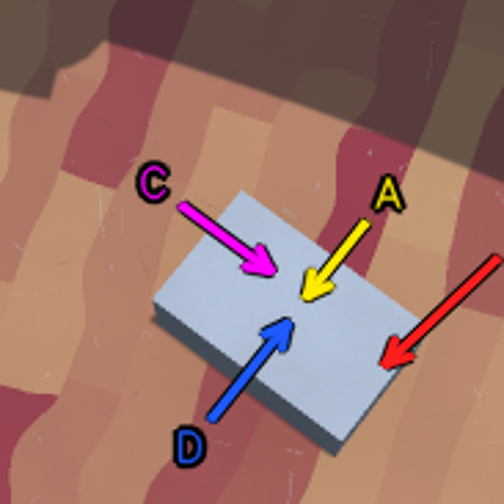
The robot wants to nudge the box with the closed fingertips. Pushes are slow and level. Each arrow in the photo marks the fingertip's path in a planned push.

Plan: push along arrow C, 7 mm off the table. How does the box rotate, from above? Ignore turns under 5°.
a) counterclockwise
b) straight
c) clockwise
c

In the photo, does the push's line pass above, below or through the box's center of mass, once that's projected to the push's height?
Above it

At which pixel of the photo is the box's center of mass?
[289, 325]

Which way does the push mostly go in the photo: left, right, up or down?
right
